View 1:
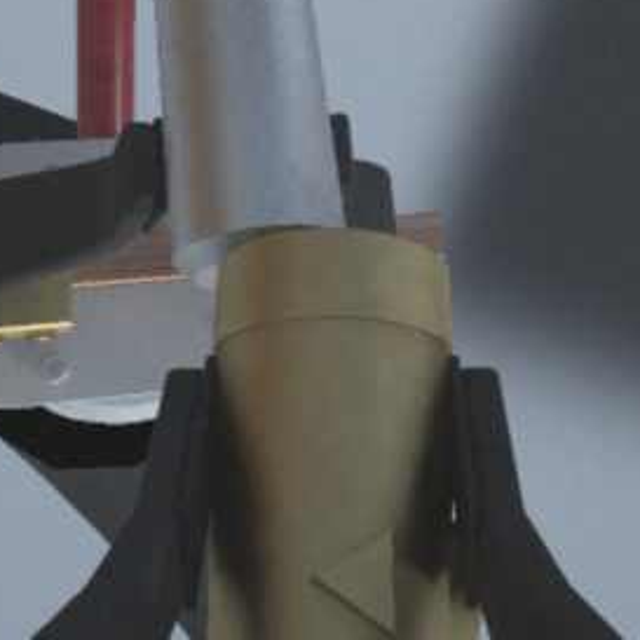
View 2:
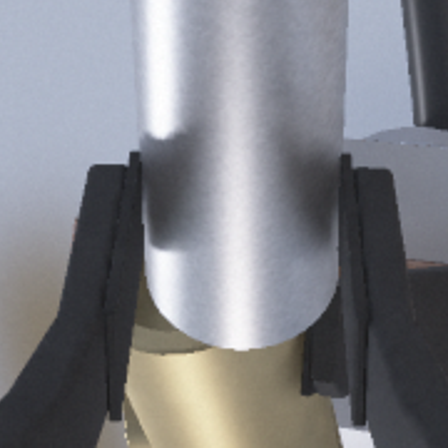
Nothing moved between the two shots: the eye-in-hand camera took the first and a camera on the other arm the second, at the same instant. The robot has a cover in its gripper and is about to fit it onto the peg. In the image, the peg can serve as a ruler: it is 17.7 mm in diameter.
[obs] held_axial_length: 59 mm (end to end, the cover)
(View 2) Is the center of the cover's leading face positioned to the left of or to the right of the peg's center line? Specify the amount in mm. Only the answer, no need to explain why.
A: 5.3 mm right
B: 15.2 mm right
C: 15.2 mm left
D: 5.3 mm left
D
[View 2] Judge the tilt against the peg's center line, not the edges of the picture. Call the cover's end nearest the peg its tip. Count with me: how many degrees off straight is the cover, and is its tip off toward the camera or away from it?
5.0 degrees, toward the camera.
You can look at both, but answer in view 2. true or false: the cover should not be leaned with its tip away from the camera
false
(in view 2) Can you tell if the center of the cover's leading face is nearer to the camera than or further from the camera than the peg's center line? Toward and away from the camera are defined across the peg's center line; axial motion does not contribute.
further
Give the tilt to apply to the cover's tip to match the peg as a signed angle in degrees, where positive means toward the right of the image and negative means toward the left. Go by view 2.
+9.9°
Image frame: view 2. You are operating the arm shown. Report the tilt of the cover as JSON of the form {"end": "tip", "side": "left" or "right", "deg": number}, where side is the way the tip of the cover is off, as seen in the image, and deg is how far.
{"end": "tip", "side": "left", "deg": 9.9}
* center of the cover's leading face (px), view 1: [333, 273]
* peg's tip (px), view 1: [262, 271]
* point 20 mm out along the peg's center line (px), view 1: [286, 491]
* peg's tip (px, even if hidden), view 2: [242, 277]
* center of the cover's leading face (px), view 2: [185, 242]
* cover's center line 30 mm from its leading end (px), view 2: [239, 413]
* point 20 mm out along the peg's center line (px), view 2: [243, 418]
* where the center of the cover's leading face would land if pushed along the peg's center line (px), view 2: [184, 226]
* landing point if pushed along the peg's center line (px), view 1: [330, 251]
